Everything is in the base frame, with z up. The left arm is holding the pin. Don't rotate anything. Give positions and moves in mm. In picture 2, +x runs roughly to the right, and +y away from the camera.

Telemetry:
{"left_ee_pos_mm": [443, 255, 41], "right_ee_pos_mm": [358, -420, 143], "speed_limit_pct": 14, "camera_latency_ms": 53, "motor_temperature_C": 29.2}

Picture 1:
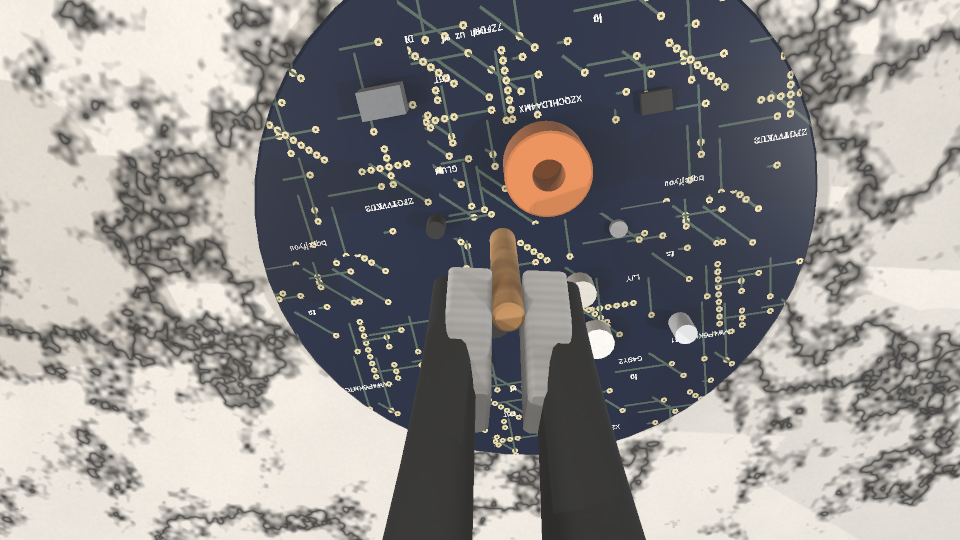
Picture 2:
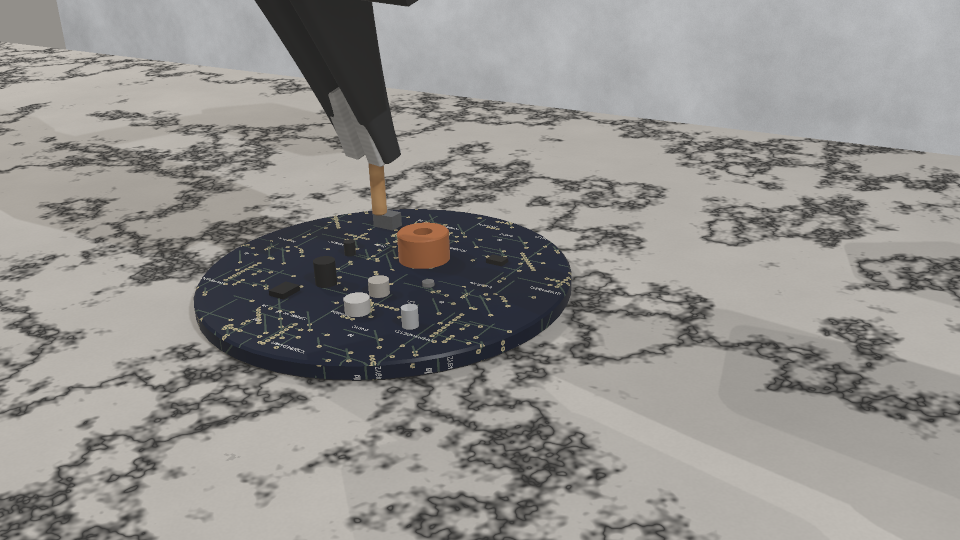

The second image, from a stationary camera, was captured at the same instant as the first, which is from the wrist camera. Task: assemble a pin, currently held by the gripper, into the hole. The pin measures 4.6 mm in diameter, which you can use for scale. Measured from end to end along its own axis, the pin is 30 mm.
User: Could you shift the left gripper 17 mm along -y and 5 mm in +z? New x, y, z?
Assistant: [443, 238, 46]
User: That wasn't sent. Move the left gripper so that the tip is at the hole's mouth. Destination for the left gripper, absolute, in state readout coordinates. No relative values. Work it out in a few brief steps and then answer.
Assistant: Now at [443, 255, 41]
Move by [13, -1, -7]
x: 443 + 13 = 456
y: 255 - 1 = 254
z: 41 - 7 = 34
Answer: [456, 254, 34]
